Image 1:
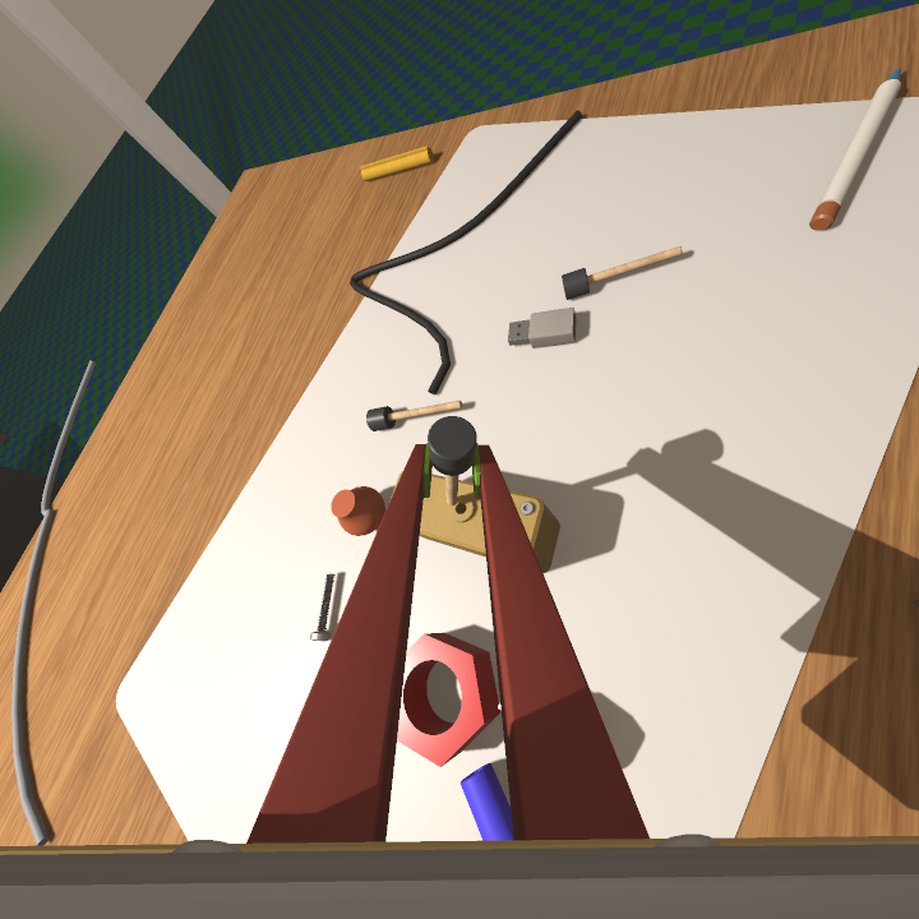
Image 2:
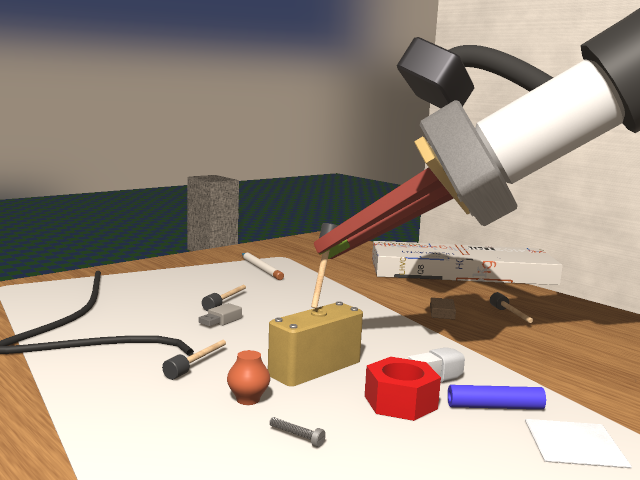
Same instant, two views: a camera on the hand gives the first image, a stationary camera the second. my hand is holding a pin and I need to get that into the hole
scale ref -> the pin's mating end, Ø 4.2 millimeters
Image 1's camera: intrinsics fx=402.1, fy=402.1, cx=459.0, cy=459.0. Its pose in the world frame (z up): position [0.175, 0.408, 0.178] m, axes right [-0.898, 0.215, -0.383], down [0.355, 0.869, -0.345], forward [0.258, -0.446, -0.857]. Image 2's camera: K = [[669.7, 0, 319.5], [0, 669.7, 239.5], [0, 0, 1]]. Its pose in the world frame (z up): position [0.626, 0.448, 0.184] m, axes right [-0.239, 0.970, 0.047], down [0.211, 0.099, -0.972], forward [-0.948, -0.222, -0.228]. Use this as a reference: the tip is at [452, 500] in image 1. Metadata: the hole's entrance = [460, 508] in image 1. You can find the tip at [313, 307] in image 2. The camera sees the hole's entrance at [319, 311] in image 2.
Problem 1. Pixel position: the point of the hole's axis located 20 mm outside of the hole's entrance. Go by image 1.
[438, 494]
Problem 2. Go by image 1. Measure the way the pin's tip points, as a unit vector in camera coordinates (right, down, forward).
[-0.02, 0.39, 0.92]
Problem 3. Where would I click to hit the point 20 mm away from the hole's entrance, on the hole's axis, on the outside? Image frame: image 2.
[320, 282]
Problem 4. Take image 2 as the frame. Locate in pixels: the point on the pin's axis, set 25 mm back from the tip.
[322, 270]
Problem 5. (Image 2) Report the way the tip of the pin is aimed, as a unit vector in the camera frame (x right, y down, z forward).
[-0.21, 0.97, -0.15]
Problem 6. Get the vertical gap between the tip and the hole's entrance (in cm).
0.3 cm
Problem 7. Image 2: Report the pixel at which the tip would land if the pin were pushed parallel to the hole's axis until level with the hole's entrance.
[313, 311]
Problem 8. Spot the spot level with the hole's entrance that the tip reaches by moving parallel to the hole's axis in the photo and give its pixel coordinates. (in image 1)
[454, 502]
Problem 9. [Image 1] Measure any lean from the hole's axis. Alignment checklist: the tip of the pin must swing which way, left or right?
right
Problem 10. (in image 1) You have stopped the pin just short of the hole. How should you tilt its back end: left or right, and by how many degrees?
Left, 24°
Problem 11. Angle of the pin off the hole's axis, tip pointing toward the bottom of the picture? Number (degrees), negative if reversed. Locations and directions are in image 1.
1
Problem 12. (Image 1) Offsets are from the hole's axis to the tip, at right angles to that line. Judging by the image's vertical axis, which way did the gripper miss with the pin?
Up
